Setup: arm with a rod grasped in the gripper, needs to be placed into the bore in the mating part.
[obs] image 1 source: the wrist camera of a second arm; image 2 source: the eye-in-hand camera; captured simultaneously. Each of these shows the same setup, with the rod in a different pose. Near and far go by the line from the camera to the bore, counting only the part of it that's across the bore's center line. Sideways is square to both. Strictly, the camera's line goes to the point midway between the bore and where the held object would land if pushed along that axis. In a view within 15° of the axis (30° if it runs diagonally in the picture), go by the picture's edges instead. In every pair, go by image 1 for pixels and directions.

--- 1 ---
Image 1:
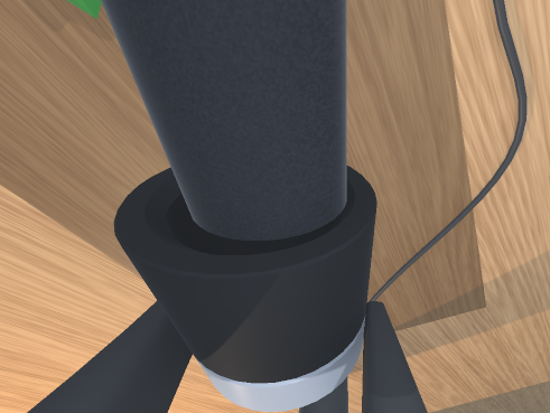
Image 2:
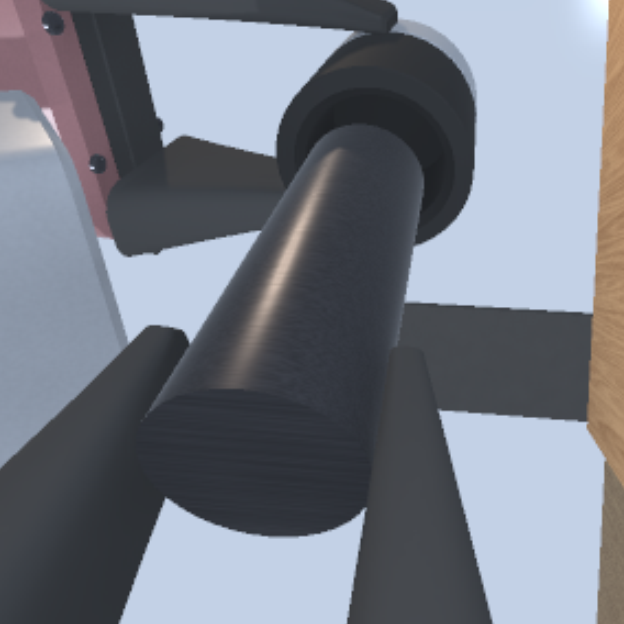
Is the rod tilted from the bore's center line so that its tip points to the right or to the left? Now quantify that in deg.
1° right
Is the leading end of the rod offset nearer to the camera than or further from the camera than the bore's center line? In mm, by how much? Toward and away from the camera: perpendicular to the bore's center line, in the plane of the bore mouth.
2.8 mm nearer
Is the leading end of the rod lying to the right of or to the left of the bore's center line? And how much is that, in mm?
2.1 mm right
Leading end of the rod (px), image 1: (272, 197)
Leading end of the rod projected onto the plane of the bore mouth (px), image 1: (273, 199)

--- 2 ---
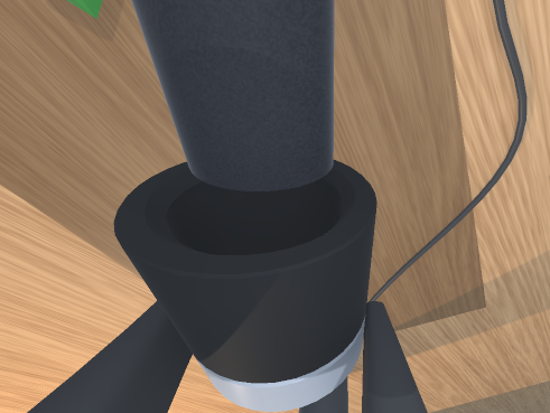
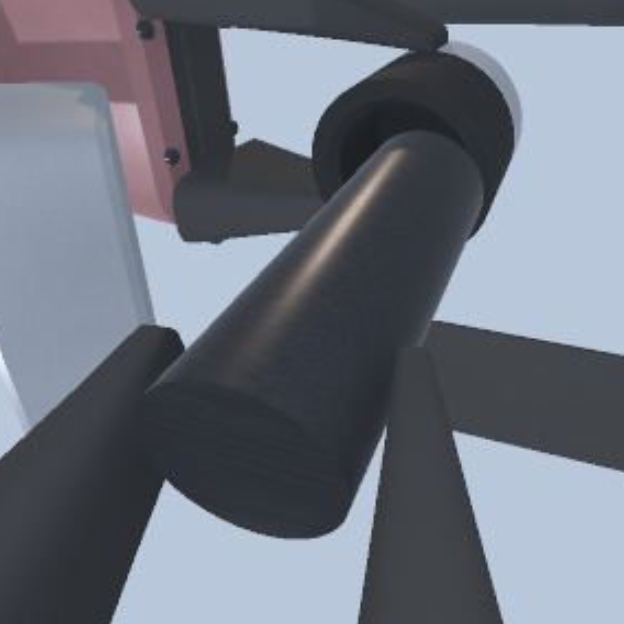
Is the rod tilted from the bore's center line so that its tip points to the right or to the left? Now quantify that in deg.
1° left
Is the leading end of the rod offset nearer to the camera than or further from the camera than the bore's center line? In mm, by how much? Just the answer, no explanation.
6.3 mm further
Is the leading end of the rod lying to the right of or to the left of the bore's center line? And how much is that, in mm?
2.2 mm right
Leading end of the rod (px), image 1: (265, 159)
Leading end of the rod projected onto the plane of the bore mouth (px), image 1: (268, 175)

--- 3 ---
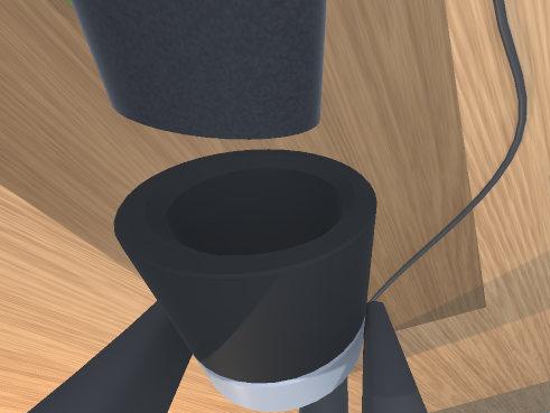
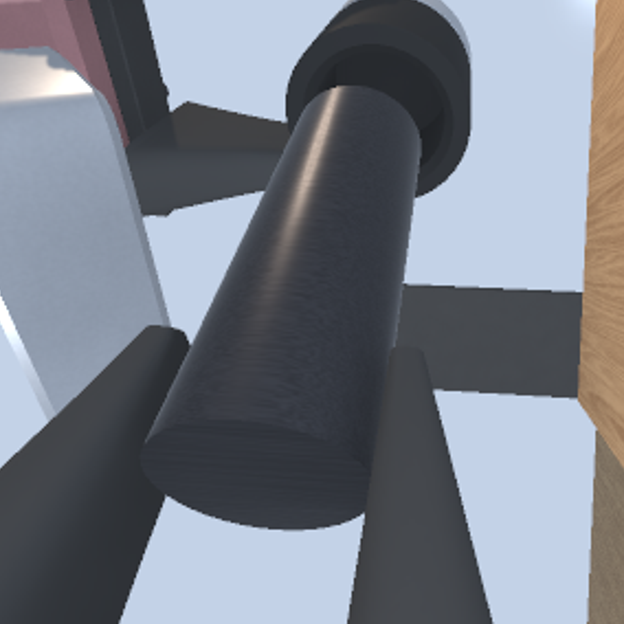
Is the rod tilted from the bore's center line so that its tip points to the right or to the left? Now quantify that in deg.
6° left
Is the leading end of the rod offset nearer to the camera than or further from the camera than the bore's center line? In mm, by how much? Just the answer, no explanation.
1.3 mm nearer
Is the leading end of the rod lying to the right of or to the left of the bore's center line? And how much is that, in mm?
1.6 mm left
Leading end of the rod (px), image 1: (227, 105)
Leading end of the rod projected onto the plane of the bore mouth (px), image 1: (249, 197)

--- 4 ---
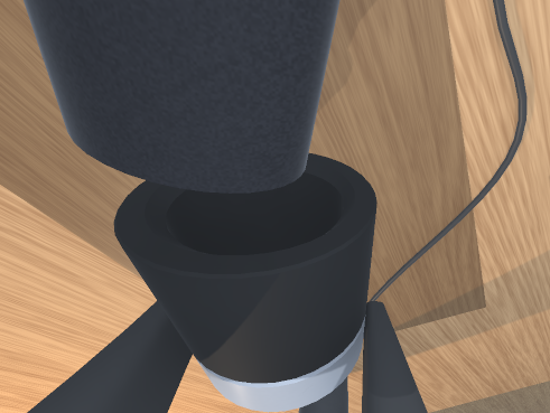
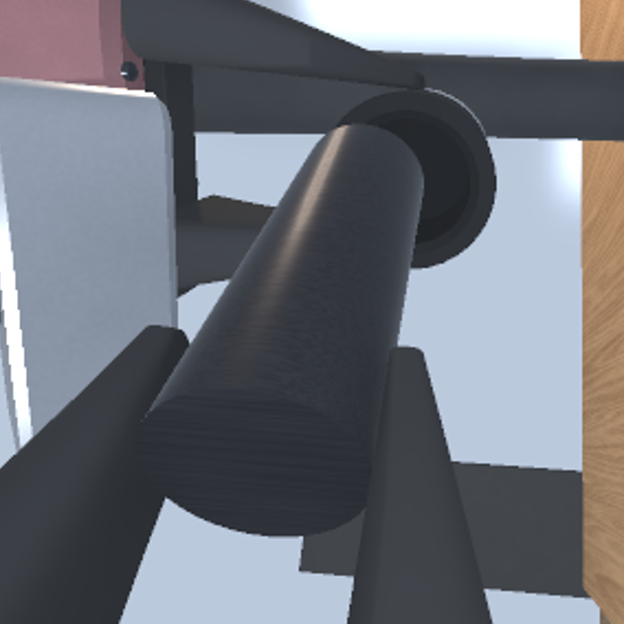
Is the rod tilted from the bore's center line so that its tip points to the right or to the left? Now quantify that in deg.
14° left
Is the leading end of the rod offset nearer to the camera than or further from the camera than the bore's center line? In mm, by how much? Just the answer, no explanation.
6.3 mm nearer
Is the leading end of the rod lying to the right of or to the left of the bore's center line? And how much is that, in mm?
5.0 mm left
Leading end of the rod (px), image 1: (206, 138)
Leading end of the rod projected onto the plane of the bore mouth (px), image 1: (230, 216)

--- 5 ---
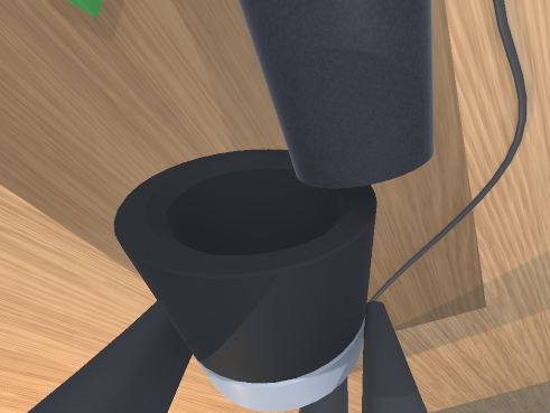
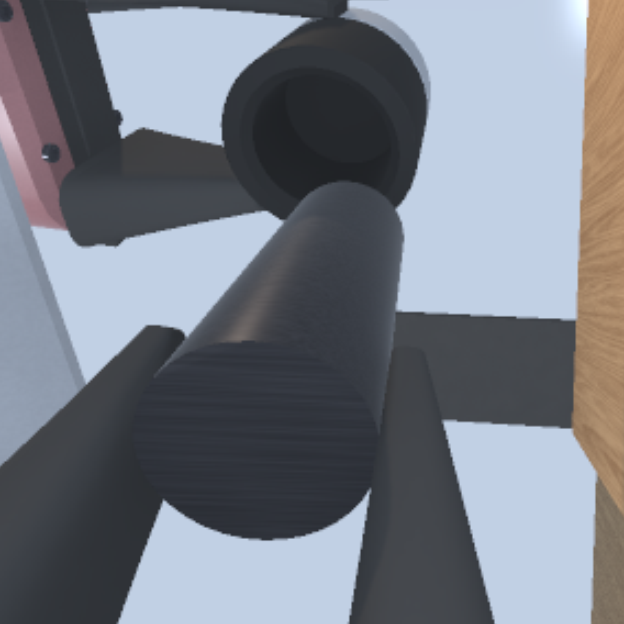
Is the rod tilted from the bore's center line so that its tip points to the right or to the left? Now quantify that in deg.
13° right
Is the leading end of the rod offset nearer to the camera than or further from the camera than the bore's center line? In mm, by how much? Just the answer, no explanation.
3.0 mm further
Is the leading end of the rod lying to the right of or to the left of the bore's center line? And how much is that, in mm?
18.5 mm right
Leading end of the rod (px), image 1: (363, 158)
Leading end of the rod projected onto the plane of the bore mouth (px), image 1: (362, 183)
